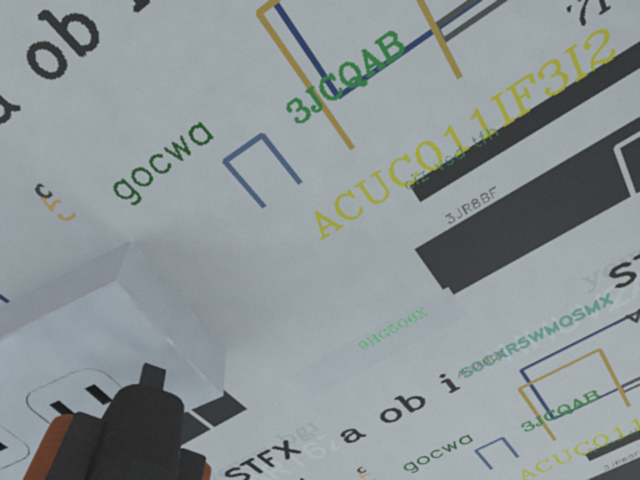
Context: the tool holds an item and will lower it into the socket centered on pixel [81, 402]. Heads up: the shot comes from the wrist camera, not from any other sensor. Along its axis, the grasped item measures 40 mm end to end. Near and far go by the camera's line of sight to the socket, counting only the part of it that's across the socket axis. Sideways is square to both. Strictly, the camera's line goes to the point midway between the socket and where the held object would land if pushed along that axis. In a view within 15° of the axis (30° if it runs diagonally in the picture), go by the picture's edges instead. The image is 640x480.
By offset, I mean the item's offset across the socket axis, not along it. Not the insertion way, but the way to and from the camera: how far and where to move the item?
18 mm farther from the camera

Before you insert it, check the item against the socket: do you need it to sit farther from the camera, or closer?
Farther

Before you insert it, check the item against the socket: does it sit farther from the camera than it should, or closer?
Closer

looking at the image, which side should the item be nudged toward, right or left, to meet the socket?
left

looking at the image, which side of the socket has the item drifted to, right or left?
right

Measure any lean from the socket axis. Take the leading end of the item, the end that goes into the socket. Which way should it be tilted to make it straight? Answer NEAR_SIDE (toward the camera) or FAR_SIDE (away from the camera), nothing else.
NEAR_SIDE

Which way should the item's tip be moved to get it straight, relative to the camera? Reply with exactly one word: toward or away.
toward

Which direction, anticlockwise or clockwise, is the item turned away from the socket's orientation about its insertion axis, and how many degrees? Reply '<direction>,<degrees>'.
anticlockwise,30

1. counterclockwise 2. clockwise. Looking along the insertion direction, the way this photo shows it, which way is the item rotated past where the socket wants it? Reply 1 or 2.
1
